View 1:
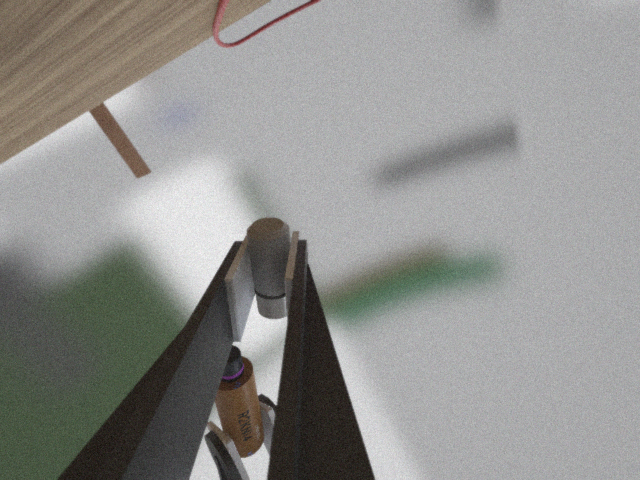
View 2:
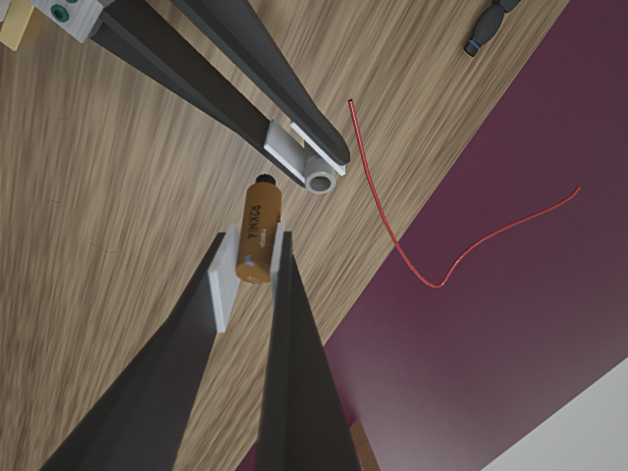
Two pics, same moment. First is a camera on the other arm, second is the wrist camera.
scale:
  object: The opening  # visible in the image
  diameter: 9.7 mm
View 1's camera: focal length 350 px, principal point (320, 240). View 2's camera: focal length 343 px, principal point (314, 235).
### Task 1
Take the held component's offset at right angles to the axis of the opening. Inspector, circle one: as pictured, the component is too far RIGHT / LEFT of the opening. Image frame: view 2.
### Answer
Left
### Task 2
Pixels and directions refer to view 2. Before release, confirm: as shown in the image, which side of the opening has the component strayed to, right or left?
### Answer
Left
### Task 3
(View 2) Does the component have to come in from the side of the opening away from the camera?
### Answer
No
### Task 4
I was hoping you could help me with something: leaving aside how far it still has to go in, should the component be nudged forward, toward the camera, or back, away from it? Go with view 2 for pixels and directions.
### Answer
back
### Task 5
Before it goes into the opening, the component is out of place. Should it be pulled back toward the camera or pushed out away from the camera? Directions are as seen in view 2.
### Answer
Pushed out
